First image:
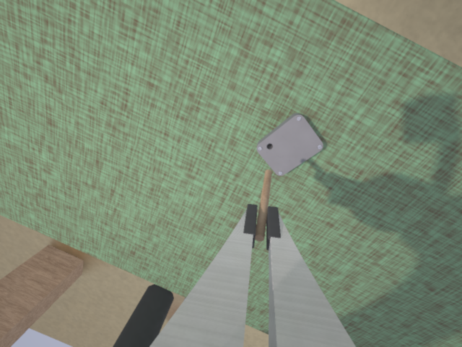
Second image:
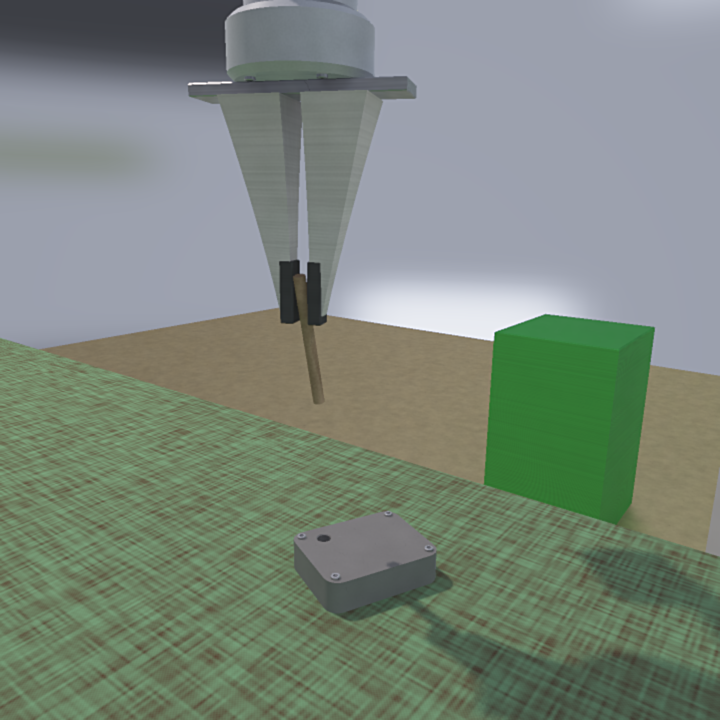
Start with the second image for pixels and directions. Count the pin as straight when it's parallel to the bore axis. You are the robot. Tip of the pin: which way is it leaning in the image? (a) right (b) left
a
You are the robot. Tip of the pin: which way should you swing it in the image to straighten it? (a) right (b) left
b
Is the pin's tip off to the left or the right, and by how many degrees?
The right, 7.6°
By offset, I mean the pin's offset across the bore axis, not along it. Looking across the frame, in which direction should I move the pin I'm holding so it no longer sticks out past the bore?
To the right.
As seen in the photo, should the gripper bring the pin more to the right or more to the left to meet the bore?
It should bring it more to the right.
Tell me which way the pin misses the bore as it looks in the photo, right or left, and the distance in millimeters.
Left, 2.6 millimeters
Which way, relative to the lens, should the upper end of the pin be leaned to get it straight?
Away from the lens
